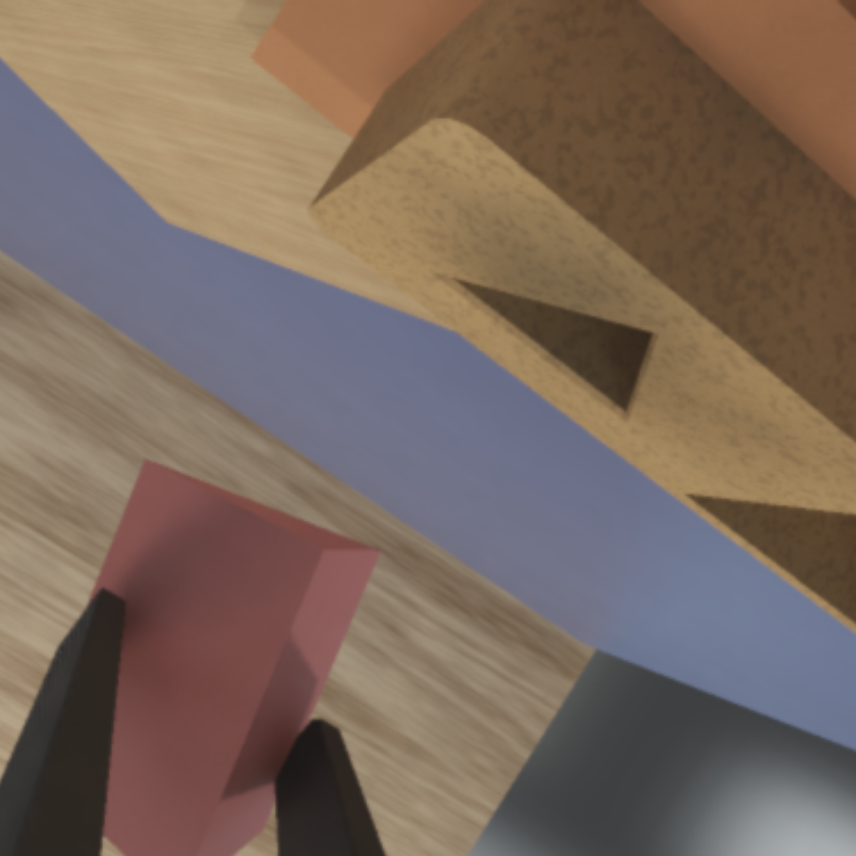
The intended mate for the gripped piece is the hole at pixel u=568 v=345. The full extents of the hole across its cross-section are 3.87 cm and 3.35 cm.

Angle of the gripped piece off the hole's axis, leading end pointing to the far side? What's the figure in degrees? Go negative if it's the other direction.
-8
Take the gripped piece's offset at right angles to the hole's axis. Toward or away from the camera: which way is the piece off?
Toward the camera
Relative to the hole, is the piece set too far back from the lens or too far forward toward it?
Too far forward toward the lens, 13 mm.
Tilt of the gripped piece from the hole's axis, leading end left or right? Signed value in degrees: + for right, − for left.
-10
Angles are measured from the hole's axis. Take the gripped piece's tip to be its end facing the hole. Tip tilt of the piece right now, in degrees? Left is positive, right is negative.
+10°
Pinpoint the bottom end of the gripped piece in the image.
(283, 518)
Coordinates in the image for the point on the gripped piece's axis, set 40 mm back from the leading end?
(175, 782)
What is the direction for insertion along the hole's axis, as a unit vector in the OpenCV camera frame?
[0.54, -0.84, 0.04]
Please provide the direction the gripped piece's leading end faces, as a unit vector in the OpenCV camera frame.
[0.38, -0.92, -0.09]
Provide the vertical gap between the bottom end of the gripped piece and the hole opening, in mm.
45 mm
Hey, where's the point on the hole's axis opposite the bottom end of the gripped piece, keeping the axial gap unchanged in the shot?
(405, 601)
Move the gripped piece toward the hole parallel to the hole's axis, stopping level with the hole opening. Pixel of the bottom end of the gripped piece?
(460, 243)
